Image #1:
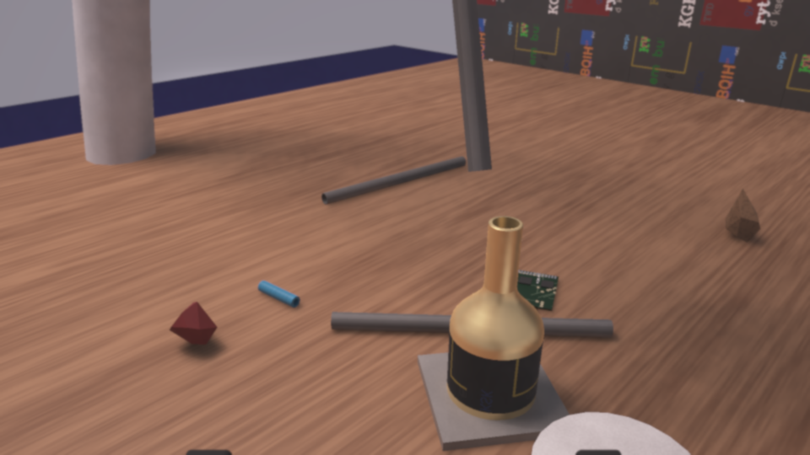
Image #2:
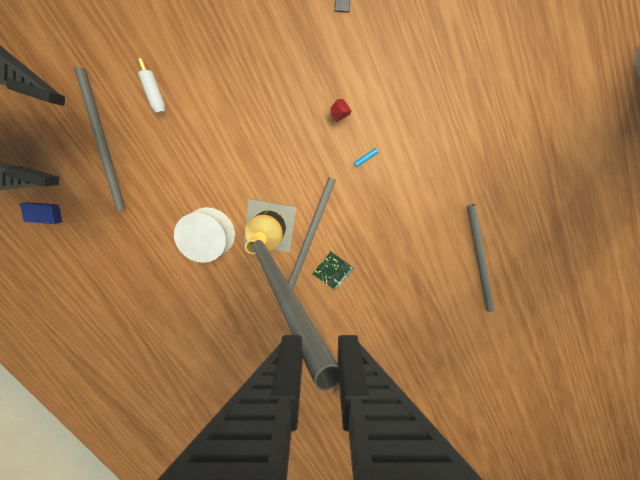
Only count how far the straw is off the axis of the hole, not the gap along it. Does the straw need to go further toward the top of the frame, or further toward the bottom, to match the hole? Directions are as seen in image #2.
Further toward the bottom
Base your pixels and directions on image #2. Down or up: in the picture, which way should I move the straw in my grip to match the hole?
down
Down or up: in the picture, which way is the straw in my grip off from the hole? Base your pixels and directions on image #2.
up
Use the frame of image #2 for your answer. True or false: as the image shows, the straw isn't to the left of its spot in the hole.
True
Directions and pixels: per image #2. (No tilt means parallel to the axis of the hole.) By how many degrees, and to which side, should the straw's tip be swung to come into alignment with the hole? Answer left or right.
21 degrees, right
